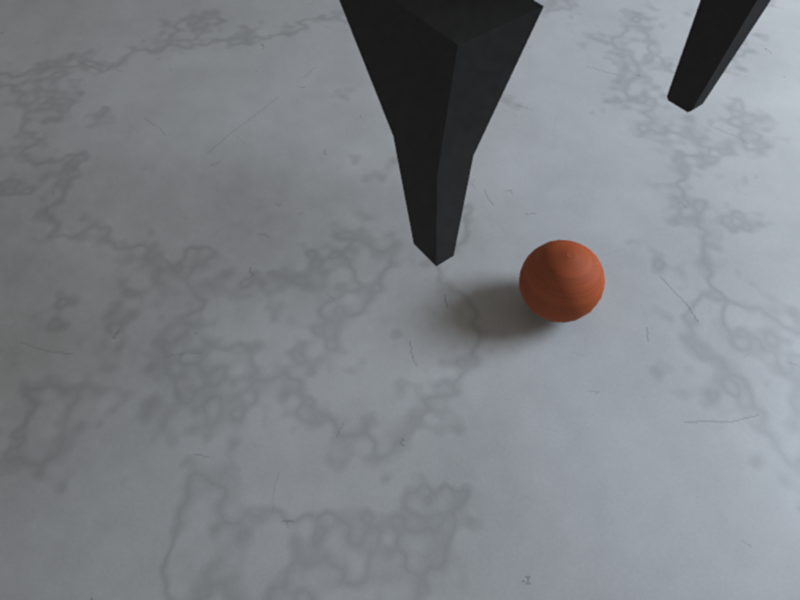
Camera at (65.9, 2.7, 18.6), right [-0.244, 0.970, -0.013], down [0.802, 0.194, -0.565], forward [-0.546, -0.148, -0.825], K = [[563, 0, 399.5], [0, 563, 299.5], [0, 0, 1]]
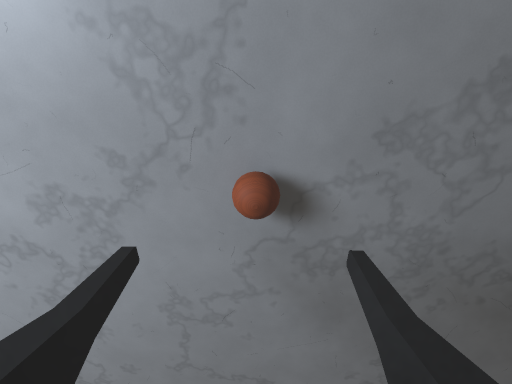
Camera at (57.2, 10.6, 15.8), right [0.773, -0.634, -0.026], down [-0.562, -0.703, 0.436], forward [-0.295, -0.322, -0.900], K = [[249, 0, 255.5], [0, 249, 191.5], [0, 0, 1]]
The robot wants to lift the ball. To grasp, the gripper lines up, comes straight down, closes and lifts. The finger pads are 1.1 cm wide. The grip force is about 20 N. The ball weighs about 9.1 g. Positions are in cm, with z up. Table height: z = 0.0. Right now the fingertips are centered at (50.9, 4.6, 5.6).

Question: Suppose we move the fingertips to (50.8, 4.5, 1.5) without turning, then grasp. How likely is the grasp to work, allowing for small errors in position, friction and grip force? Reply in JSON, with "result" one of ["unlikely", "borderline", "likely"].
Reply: {"result": "unlikely"}

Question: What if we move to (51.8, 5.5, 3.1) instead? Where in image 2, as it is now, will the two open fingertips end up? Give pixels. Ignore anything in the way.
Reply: (153, 208) and (338, 210)

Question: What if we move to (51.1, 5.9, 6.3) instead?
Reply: (113, 243) and (341, 247)
